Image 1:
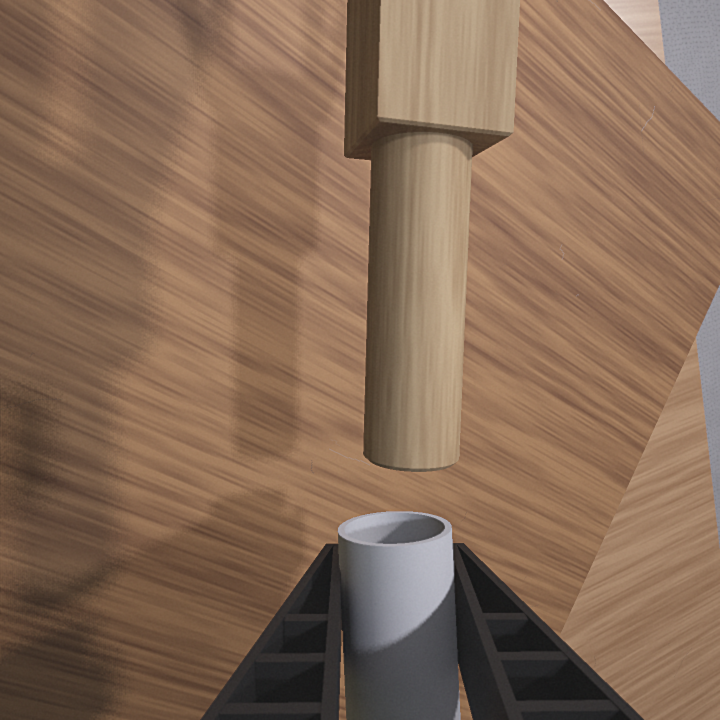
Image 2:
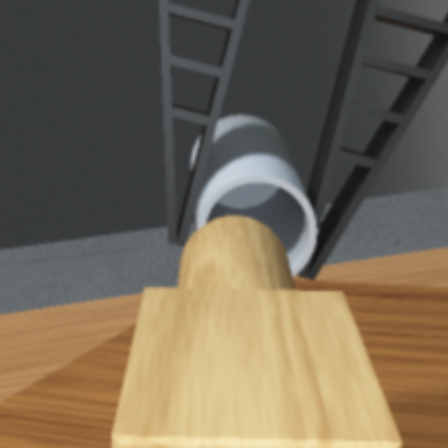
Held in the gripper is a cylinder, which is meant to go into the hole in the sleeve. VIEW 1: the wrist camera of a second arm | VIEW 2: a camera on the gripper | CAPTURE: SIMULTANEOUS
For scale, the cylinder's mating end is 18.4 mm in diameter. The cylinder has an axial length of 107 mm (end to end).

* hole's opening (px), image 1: [394, 527]
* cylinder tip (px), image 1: [410, 459]
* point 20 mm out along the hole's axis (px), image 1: [389, 419]
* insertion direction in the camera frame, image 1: [0.05, 1.00, 0.00]
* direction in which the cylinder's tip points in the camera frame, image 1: [-0.03, 1.00, 0.09]
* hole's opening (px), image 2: [257, 232]
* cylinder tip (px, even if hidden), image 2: [234, 268]
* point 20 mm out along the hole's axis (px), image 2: [266, 272]
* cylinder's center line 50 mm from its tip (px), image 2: [240, 363]
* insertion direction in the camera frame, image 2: [-0.02, -0.19, 0.98]
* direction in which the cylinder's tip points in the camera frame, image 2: [0.03, -0.08, 1.00]
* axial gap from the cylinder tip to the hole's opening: 11.9 mm
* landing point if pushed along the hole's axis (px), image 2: [230, 245]
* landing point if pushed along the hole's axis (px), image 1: [413, 520]

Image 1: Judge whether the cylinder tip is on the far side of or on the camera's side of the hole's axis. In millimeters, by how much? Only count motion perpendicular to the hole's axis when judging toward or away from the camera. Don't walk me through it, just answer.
far side, 3.8 mm

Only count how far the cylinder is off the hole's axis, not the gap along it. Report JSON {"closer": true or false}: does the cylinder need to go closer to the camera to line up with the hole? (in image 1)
{"closer": true}

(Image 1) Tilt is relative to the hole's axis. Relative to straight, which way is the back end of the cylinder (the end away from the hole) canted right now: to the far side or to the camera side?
Camera side

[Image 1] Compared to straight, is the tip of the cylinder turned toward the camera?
No

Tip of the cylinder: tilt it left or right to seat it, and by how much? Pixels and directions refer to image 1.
Right by 4°

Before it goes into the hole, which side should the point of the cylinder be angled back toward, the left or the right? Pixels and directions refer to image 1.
It should be angled back toward the right.

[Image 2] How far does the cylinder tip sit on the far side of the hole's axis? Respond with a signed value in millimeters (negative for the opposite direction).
1.4

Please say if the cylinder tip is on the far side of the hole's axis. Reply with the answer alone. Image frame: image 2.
yes
